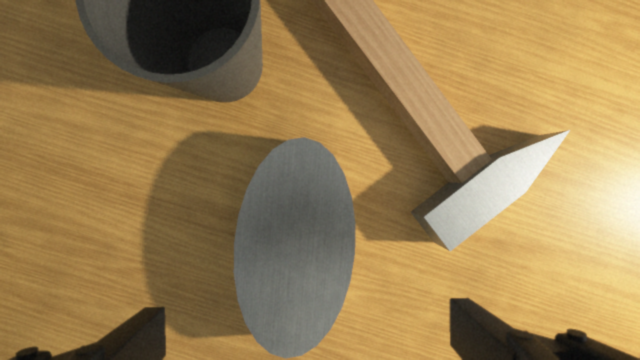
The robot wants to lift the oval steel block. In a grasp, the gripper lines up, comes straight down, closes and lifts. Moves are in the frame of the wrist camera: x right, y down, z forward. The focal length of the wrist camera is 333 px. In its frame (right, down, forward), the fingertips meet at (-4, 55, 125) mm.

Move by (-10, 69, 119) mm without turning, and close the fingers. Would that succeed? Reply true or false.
false

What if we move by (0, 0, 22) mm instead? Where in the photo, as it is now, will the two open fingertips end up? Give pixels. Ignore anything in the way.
(188, 308) and (430, 301)

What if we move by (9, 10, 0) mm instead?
(190, 357) and (473, 347)
